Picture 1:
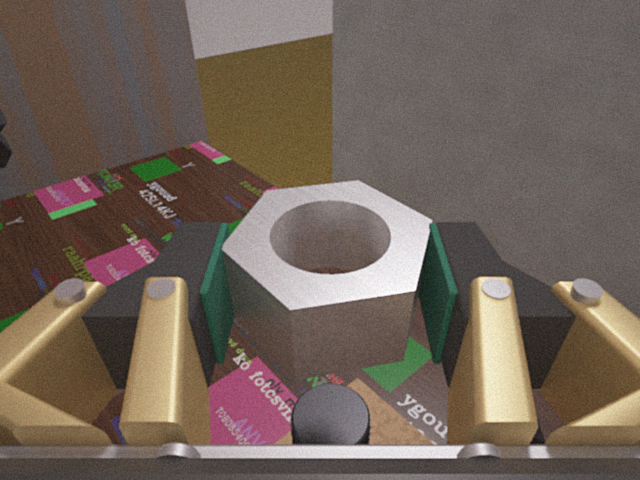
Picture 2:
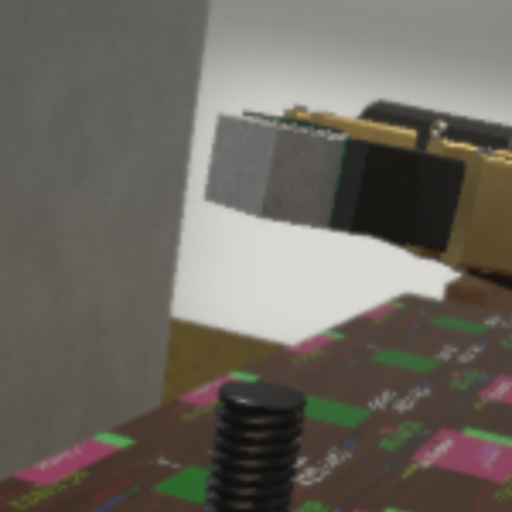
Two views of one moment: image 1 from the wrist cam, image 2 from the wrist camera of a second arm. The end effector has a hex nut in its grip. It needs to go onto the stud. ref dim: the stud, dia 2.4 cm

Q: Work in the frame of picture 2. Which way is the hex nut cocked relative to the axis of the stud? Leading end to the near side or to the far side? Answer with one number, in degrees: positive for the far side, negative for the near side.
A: -2
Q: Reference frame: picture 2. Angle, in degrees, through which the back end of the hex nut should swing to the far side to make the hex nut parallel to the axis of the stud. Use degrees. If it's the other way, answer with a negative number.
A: -2
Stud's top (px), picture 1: (330, 415)
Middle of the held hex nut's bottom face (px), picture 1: (330, 303)
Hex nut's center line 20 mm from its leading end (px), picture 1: (330, 235)
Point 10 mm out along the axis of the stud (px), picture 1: (330, 394)
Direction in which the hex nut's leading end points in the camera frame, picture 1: [0.00, 0.79, 0.61]
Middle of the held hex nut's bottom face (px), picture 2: (291, 216)
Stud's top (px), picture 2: (263, 392)
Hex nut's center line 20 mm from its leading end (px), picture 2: (308, 132)
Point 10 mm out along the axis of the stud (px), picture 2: (269, 354)
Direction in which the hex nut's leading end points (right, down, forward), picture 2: [-0.19, 0.93, 0.32]
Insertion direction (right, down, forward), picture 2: [-0.15, 0.93, 0.35]
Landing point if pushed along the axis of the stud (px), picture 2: (264, 392)
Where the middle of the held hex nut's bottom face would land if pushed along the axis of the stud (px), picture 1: (330, 416)
